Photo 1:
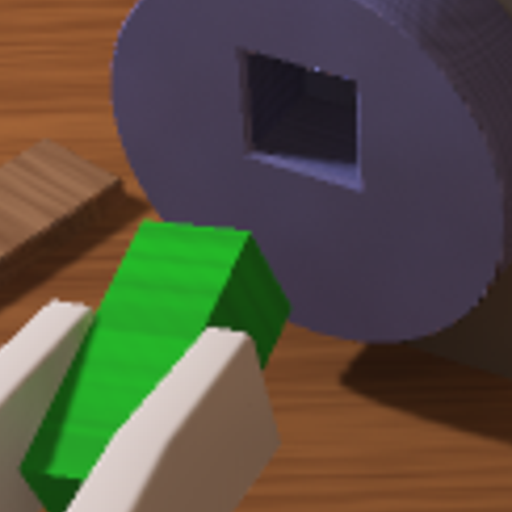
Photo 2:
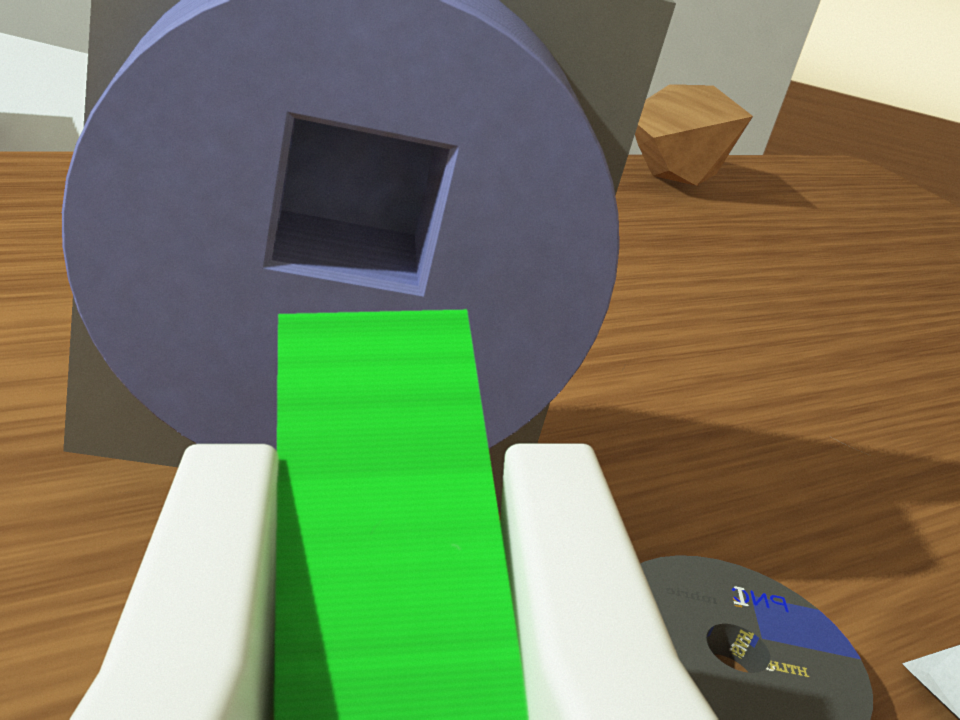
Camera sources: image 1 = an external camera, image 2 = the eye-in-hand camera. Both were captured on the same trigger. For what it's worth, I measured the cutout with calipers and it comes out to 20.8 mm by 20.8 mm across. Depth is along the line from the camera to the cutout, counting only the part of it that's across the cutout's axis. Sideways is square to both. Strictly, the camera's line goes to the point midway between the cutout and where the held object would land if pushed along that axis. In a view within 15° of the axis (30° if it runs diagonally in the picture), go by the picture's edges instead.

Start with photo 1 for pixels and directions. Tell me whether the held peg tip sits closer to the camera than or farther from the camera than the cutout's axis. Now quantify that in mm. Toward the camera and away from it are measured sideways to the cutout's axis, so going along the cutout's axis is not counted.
Farther, 3 mm
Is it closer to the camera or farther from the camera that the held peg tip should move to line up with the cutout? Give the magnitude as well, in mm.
Closer, 3 mm
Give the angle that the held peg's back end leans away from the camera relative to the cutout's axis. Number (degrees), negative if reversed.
9.5
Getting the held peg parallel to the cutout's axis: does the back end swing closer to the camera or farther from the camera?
Closer
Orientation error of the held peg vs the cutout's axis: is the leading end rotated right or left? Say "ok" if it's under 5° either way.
Left
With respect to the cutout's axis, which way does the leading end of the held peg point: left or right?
Left
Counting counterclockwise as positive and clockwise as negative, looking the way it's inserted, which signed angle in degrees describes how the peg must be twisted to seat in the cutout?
-10.4°
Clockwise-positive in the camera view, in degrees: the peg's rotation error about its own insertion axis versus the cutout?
-10.4°
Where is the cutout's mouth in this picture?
[300, 119]
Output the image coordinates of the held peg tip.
[218, 264]
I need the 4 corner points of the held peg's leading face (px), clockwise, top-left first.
[142, 220], [250, 231], [292, 308], [187, 296]
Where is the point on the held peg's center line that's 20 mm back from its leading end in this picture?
[170, 363]
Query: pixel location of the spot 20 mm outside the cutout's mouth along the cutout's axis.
[239, 186]
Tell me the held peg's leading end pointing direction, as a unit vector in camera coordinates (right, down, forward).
[0.36, -0.80, 0.48]
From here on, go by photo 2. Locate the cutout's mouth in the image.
[358, 208]
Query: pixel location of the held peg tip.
[372, 374]
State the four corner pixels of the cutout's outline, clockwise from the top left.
[293, 120], [450, 151], [418, 289], [270, 263]
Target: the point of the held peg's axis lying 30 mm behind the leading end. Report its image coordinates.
[388, 610]
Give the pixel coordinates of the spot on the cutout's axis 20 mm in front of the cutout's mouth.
[356, 273]
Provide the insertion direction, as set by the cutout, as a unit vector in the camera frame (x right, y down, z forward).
[-0.08, -0.51, 0.86]
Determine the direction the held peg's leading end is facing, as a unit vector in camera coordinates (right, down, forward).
[-0.12, -0.73, 0.67]
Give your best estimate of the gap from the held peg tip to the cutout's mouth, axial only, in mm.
33 mm
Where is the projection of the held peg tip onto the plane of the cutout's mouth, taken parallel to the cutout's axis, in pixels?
[374, 251]
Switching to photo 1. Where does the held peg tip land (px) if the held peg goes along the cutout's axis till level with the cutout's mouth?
[318, 152]
